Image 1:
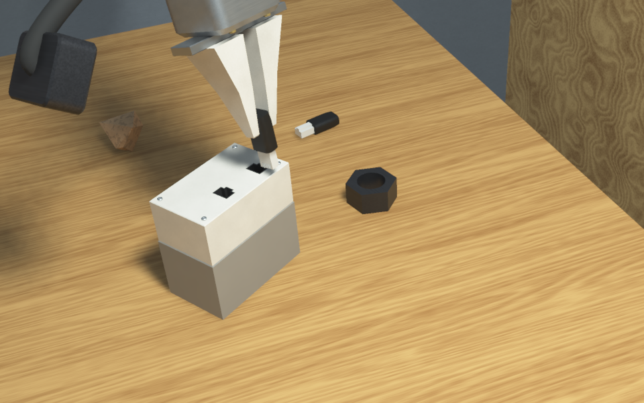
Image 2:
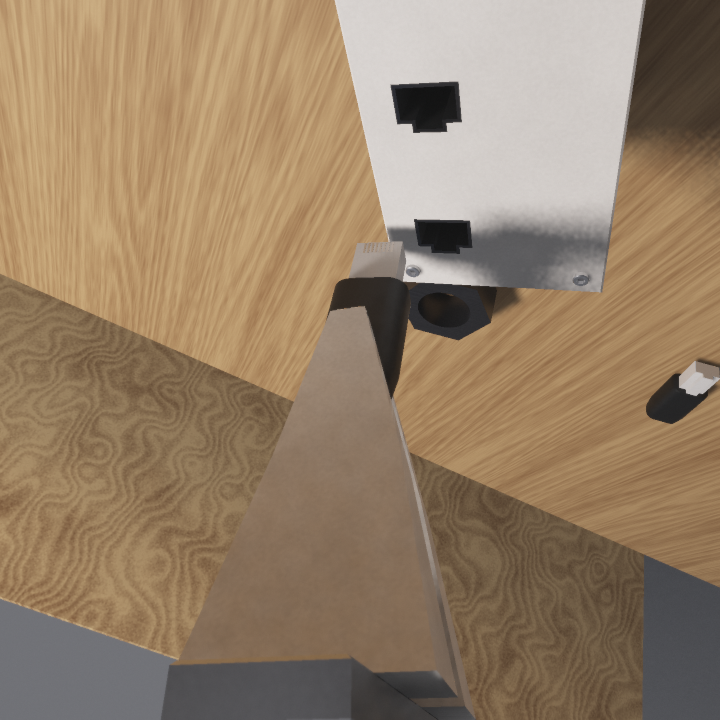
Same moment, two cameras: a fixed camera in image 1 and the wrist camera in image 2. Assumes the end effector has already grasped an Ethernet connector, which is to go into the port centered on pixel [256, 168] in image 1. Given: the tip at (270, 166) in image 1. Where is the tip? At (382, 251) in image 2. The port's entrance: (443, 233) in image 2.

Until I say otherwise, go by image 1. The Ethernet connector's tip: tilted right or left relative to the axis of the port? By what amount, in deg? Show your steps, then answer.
Tip at (270, 166)
30 mm back along its center line: (261, 130)
If it were straight, that would be at (265, 130)
The difference has a component of 4.1 px left
At about 1.42 px/mm, that's 4.1 / 1.42 = 2.9 mm
Its back end leans asin(2.9 / 30) = 6° that way, so its tip points right
=> 6° right

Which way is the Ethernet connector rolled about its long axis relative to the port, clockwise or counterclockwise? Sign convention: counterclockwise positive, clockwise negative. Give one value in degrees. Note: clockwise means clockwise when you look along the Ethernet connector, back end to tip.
0

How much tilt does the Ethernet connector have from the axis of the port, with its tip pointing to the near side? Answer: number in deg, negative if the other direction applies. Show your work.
If it were straight, the Ethernet connector would be seen about 57° from end-on
It's seen about 60° from end-on
Its back end leans 60 - 57 = 3° to the far side, so its tip points to the near side
=> 3

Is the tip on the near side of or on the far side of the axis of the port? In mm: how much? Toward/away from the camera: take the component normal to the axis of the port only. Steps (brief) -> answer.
Image 1: tip at (270, 166), port at (256, 168)
Image 2: tip at (382, 251), port at (443, 233)
Let g be the gap along the axis, d the offset away from image 1's camera, and s the offset to the right in image 1
s ≈ 10.0 mm
In image 1 it looks 0.5 mm out along the axis: 0.84 g + 0.55 d - 0.01 s = 0.5
In image 2 it looks -13.8 mm across the axis (right is positive): 0.88 d - 0.47 s = -13.8
Solving: g = 7.5 mm, d = -10.3 mm
=> 10.3 mm to the near side

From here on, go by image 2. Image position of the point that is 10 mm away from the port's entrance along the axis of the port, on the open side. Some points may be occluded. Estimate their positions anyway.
(435, 261)

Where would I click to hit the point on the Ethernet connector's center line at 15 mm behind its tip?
(373, 294)

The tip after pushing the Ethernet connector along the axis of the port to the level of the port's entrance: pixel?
(388, 231)

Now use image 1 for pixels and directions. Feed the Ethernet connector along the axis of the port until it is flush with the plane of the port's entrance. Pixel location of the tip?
(271, 174)

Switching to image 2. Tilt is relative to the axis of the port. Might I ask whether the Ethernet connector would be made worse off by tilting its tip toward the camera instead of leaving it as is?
No

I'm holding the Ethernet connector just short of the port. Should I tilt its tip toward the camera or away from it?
Toward the camera.
